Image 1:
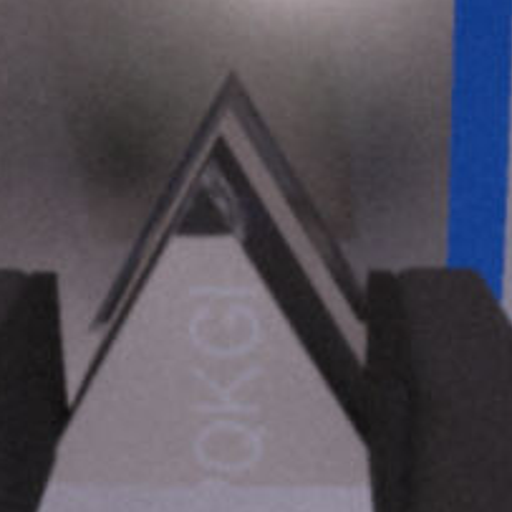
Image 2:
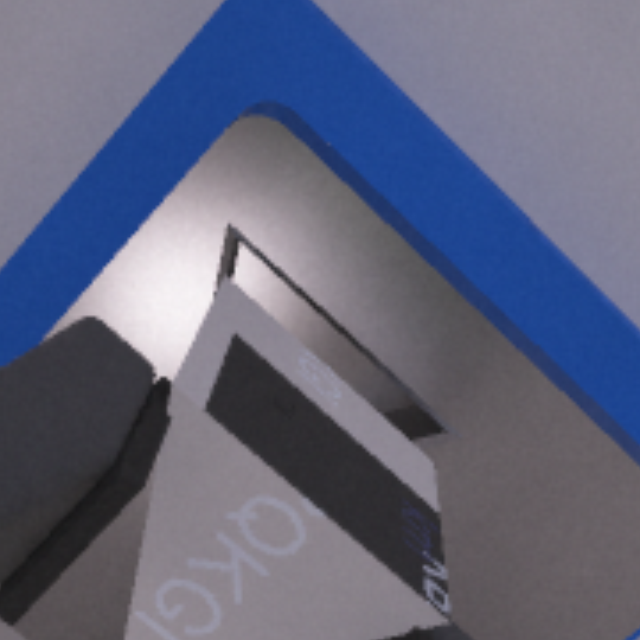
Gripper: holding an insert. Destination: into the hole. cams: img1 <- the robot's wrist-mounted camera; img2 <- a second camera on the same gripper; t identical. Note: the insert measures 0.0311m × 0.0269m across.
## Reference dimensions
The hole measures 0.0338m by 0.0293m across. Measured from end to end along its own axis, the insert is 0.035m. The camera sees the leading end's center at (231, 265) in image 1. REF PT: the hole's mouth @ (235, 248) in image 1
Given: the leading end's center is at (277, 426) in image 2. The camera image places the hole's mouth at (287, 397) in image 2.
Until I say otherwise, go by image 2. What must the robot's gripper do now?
It's lined up and straight, so slide it straight in.

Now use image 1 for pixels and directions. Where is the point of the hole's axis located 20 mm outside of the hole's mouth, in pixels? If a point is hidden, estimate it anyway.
(225, 305)

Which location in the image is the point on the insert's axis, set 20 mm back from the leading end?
(219, 328)

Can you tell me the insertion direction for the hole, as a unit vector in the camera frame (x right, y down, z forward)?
[-0.01, -0.31, 0.95]

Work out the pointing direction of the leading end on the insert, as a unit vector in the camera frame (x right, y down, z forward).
[-0.01, -0.31, 0.95]

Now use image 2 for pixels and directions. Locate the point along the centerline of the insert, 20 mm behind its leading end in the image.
(261, 501)

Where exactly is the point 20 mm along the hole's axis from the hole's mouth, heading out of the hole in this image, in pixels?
(273, 462)

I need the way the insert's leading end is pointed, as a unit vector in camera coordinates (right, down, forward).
[0.03, -0.40, 0.92]

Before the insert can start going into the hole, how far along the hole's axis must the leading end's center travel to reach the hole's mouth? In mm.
8.5 mm

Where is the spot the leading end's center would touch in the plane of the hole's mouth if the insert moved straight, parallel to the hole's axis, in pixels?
(283, 400)

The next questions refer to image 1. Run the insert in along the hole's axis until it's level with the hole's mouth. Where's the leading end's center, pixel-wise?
(235, 243)
